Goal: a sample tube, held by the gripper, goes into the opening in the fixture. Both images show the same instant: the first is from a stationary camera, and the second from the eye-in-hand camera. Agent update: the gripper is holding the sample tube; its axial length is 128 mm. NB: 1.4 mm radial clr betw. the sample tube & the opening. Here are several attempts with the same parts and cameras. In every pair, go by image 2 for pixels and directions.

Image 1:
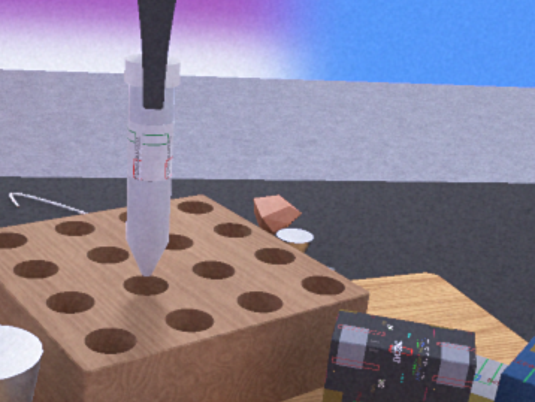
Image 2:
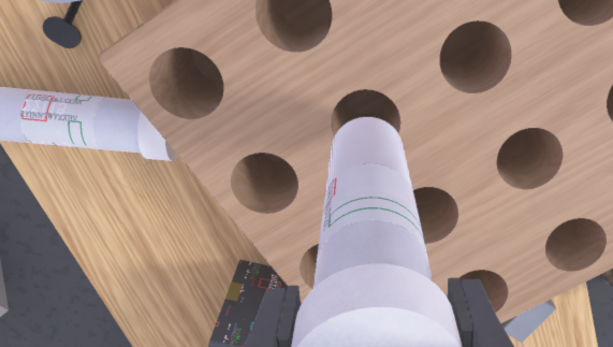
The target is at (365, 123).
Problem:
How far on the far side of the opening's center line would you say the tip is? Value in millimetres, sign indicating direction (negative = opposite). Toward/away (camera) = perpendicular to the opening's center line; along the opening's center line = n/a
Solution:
0.3
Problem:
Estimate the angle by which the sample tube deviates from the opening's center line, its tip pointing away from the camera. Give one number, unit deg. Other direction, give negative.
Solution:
0.1
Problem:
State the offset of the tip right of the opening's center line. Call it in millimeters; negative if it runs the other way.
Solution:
0.0
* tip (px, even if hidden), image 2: (366, 130)

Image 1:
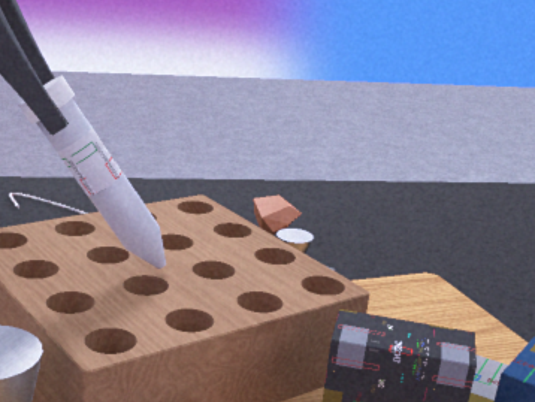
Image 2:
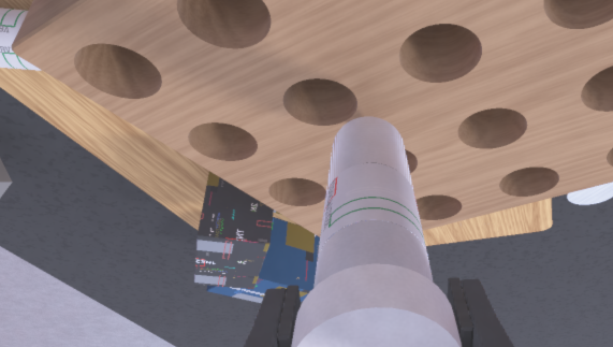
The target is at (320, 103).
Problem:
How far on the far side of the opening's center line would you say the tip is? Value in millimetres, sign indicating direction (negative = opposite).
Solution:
8.3
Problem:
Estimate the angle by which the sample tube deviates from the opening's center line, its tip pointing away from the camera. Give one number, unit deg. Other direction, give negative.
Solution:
34.6
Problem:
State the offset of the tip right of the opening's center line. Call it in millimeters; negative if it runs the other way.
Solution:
18.3
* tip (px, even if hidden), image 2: (367, 129)
